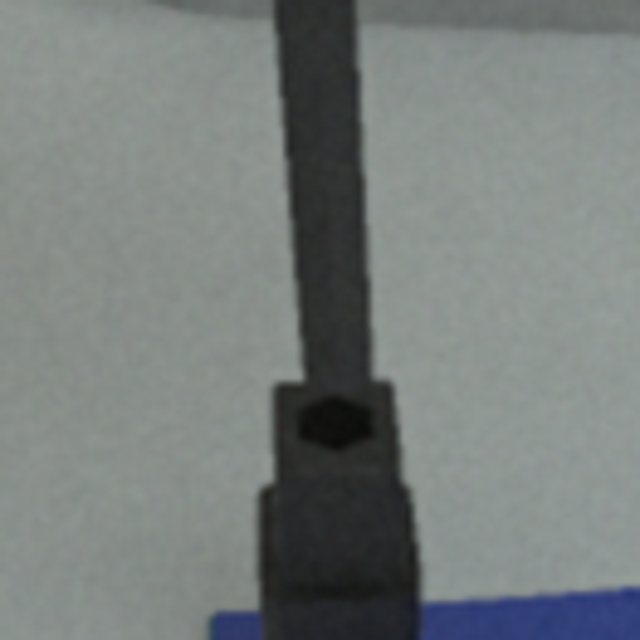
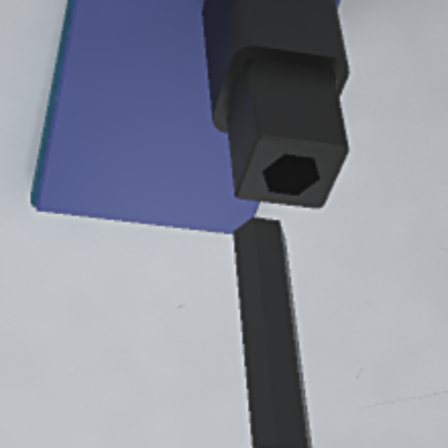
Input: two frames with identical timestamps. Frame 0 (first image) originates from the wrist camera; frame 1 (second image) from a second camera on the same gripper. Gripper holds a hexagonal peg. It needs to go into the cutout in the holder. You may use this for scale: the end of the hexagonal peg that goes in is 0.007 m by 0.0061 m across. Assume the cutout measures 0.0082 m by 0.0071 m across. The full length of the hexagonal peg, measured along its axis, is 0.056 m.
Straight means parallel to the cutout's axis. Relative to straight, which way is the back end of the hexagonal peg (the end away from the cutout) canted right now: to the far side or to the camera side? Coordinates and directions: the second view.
Camera side
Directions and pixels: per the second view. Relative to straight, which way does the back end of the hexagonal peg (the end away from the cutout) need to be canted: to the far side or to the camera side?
Far side
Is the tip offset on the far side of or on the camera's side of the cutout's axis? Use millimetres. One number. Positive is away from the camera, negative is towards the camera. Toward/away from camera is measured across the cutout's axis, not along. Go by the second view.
-2.0
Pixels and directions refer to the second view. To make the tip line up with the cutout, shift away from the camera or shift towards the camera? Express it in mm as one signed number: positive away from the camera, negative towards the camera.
2.0
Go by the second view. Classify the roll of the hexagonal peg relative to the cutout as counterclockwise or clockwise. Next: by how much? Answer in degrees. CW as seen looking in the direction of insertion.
1 degree clockwise
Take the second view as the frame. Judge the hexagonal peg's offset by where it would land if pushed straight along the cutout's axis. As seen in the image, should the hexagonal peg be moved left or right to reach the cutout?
Right
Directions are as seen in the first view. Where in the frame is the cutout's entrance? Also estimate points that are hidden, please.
[335, 422]
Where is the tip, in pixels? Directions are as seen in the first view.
[337, 366]
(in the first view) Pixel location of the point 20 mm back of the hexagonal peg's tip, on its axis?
[325, 178]
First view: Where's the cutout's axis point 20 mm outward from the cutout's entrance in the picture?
[332, 251]
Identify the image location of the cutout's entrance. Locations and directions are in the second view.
[291, 175]
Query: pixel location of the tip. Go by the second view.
[259, 235]
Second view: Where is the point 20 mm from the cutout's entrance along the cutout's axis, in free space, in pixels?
[308, 289]
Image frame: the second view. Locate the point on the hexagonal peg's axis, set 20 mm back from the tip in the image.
[272, 356]
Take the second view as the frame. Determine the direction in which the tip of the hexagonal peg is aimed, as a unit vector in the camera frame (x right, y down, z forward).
[-0.02, -0.79, 0.61]
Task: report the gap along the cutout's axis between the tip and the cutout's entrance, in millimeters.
11.7
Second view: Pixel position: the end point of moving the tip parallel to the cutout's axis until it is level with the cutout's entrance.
[251, 170]
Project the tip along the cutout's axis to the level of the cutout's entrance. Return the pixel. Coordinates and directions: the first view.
[339, 463]
